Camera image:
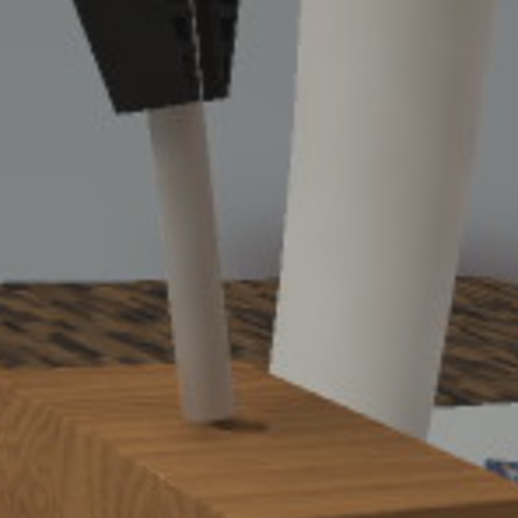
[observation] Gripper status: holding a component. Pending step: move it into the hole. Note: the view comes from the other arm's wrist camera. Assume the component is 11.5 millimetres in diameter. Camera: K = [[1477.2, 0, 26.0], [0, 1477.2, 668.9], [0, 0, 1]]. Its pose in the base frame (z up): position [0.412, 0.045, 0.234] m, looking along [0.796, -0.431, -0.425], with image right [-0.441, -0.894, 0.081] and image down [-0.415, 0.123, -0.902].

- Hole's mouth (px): [235, 422]
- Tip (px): [209, 417]
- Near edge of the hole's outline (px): [235, 430]
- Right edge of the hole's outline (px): [265, 426]
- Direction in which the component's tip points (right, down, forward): [0.15, 0.93, 0.33]
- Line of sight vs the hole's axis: 75 degrees
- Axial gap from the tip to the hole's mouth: 3 mm
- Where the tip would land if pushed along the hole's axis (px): [207, 430]
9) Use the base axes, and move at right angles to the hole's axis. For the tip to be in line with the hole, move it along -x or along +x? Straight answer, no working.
+x
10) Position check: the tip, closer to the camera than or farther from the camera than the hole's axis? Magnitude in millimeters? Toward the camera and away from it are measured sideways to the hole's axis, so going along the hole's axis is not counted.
Can't tell exactly from this view: probably between 16 mm closer and 3 mm closer. I'd look again from closer, or from another side.
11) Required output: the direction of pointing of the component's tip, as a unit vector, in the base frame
[-0.19, -0.16, -0.97]
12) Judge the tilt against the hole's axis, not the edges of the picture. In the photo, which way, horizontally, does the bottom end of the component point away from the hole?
Right
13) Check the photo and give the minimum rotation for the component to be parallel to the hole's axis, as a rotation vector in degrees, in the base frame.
[9, -11, 0]
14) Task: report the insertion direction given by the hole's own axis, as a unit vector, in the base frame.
[0.00, 0.00, -1.00]
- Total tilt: 14 degrees
